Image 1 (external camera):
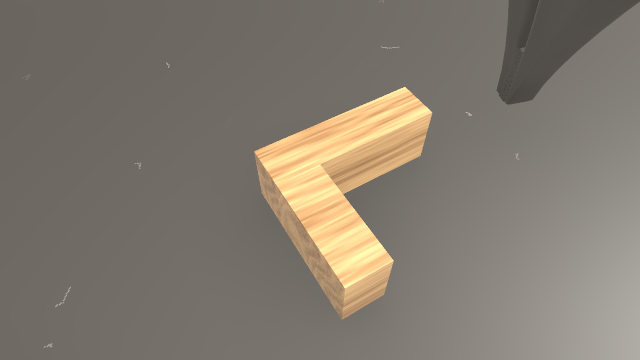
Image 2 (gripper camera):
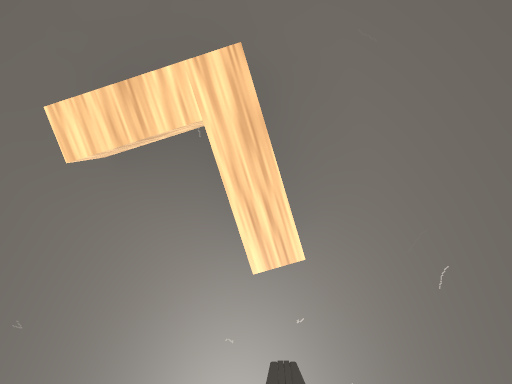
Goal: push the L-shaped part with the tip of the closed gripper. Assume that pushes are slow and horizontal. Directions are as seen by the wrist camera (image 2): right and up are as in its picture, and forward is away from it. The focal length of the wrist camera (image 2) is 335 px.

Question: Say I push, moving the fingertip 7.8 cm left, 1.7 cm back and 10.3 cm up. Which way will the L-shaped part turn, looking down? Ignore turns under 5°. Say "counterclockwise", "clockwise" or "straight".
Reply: clockwise

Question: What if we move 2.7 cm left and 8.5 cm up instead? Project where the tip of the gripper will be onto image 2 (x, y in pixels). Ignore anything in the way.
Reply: (216, 165)

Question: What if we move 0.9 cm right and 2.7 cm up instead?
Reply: (304, 308)
